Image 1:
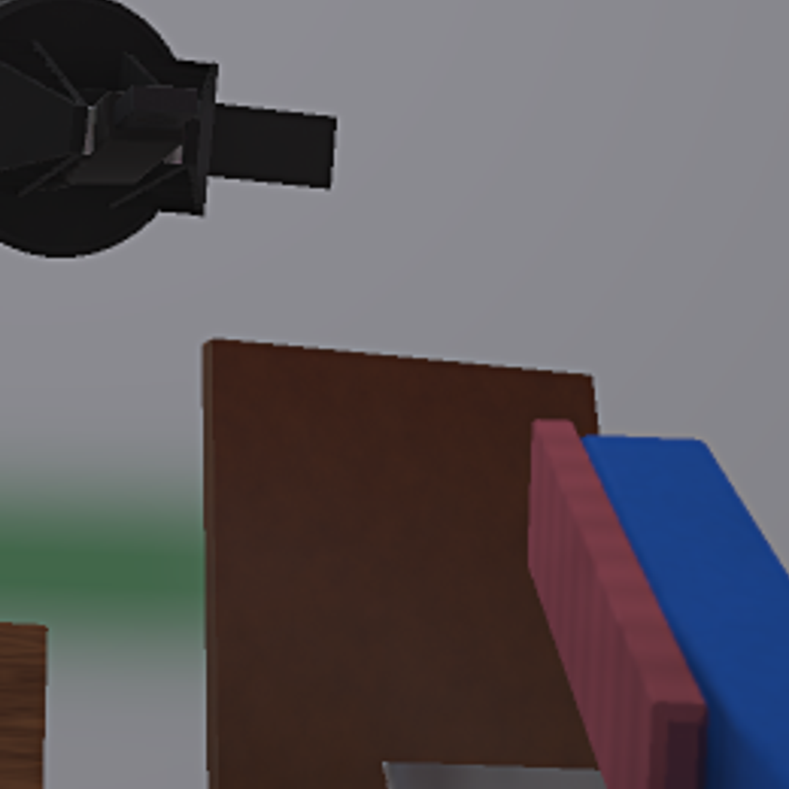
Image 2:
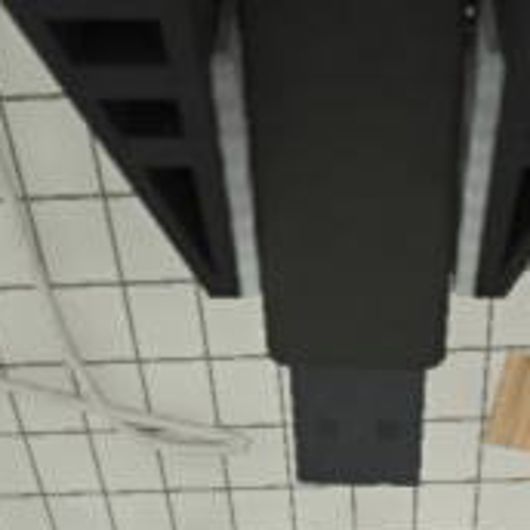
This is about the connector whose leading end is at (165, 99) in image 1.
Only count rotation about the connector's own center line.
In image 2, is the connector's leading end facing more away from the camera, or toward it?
away
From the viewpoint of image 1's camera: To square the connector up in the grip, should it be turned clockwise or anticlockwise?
clockwise
